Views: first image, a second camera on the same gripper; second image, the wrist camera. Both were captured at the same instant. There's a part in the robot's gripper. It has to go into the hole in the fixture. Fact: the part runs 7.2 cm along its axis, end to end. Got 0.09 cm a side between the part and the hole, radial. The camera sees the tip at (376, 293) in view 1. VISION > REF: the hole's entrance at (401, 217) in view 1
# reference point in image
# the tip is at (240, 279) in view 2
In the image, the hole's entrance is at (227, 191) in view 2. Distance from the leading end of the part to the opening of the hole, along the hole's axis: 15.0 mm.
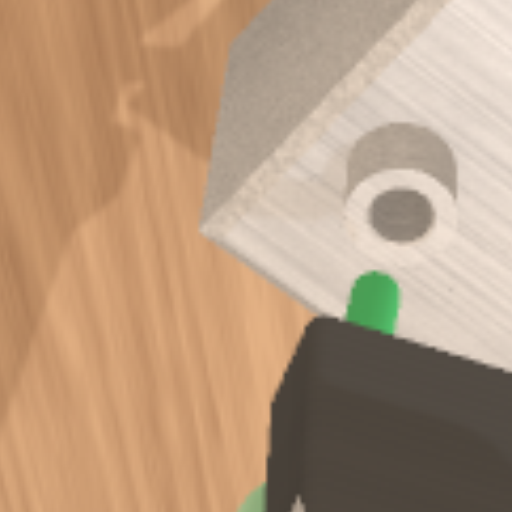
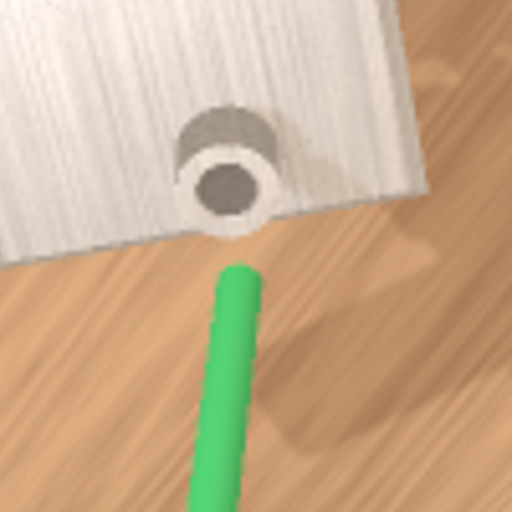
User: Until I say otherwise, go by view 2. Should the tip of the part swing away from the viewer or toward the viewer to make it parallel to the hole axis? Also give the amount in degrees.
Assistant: 12.2 degrees away
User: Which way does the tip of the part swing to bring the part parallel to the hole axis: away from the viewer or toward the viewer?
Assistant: away
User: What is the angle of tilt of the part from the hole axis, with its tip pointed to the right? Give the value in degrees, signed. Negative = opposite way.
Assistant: 5.2
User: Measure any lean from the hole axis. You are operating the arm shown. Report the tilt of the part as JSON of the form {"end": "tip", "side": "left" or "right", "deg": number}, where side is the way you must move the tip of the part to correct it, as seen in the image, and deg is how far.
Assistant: {"end": "tip", "side": "left", "deg": 5.2}
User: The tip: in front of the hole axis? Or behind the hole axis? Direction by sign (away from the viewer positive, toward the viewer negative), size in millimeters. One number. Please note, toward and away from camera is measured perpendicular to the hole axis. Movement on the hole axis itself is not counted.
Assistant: 2.1
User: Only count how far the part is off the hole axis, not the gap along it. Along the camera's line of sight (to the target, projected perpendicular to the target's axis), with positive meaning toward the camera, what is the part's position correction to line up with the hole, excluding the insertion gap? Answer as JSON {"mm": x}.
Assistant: {"mm": 2.1}
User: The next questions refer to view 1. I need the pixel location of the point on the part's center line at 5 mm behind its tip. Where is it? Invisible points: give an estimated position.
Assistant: (371, 313)
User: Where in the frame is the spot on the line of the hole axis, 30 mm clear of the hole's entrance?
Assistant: (399, 396)
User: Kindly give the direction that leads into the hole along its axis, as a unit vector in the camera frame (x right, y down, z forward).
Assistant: [0.05, -0.43, 0.90]
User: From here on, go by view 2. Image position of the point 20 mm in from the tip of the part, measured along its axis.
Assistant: (222, 421)
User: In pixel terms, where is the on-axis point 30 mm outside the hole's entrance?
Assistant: (227, 341)
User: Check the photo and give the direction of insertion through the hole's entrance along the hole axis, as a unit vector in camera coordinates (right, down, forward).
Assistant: [0.08, -0.54, 0.84]
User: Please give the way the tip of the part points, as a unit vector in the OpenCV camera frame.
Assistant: [0.15, -0.70, 0.70]
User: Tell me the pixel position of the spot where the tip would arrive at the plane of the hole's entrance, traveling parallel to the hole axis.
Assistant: (239, 208)
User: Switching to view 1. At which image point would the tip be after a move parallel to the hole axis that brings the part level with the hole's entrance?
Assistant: (378, 210)
